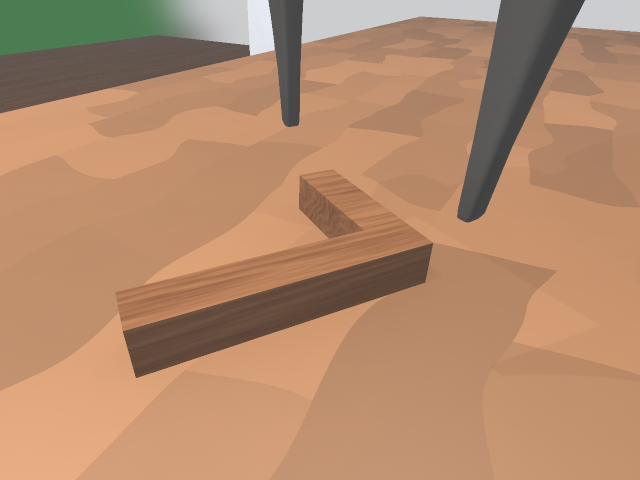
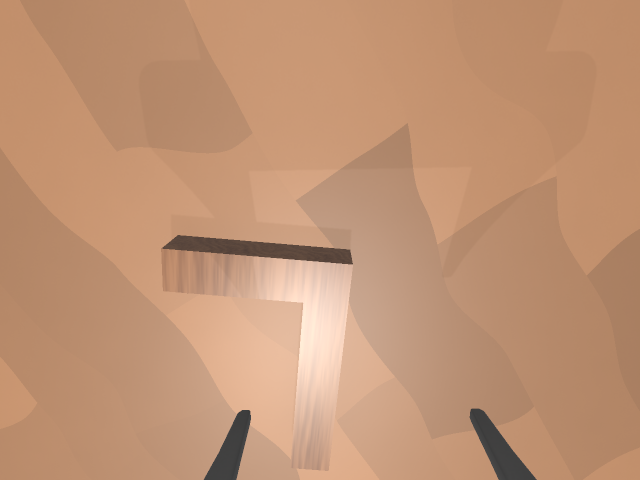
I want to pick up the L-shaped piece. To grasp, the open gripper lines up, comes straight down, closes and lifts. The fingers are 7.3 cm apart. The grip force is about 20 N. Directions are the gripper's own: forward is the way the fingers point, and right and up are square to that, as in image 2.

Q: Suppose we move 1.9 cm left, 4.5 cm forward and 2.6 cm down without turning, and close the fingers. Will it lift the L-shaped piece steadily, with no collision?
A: Yes.
